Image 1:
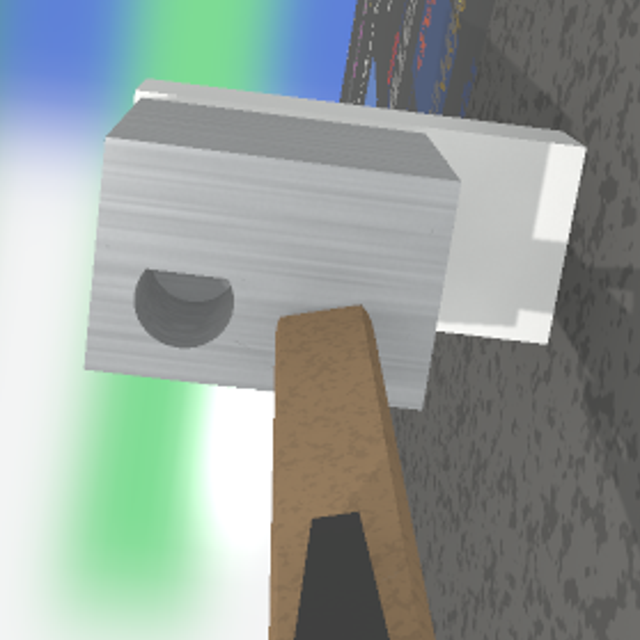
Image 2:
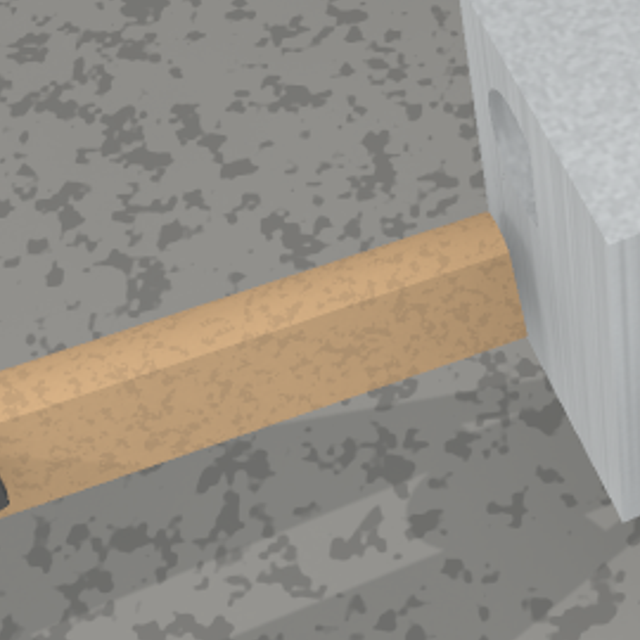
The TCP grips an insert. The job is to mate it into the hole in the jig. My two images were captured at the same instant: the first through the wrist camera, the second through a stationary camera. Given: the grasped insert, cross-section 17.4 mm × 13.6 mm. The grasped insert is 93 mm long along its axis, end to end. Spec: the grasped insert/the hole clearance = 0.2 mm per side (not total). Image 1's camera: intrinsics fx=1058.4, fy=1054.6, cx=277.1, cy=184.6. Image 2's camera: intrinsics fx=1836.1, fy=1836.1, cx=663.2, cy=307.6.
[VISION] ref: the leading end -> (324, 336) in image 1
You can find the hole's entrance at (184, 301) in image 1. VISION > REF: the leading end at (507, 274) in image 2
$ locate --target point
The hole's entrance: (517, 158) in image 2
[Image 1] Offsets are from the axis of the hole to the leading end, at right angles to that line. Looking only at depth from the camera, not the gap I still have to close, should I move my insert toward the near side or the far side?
Toward the near side.
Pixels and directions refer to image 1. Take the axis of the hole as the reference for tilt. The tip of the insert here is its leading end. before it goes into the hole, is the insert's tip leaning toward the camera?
yes
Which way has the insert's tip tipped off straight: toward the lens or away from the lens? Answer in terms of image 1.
Toward the lens, by 3°.
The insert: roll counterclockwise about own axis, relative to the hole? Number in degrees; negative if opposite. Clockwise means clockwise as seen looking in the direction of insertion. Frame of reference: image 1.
17
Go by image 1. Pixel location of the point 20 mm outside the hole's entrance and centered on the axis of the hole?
(172, 343)
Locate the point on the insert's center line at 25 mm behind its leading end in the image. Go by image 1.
(330, 403)
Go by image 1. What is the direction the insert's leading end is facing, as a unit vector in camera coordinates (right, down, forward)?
[0.01, -0.27, 0.96]
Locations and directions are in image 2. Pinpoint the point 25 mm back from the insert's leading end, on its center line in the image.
(324, 335)
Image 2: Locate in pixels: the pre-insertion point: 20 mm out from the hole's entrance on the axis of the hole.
(359, 216)
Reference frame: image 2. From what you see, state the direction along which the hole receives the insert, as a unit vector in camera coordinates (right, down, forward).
[0.90, -0.36, 0.24]
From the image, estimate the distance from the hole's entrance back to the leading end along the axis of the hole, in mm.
2.3
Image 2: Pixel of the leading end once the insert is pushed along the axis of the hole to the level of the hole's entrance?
(523, 268)
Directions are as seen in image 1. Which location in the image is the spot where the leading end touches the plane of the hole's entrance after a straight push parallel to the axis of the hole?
(324, 331)
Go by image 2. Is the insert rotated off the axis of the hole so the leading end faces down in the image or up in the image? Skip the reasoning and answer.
down
